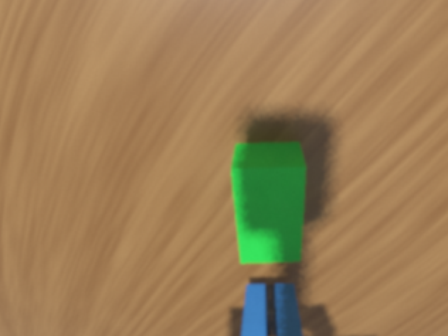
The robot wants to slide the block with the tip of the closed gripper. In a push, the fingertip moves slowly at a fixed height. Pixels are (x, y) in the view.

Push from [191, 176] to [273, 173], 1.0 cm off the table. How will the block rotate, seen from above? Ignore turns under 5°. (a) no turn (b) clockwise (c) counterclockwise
b

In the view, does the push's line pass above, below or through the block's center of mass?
Above it

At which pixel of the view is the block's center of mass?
[269, 204]

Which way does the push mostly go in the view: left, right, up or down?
right
